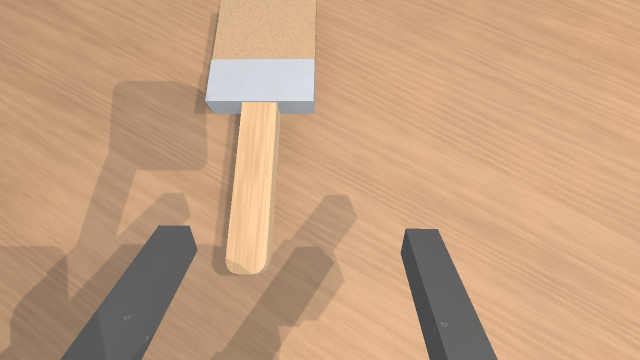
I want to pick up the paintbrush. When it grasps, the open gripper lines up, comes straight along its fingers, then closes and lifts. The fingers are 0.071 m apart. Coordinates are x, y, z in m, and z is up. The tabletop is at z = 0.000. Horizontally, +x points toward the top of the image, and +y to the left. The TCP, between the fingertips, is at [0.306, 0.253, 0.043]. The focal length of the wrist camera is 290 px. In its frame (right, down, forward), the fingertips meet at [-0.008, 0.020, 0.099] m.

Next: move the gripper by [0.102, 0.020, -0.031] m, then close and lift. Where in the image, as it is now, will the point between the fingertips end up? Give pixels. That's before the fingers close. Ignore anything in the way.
[271, 55]

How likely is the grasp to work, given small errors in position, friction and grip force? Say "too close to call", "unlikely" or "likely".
too close to call
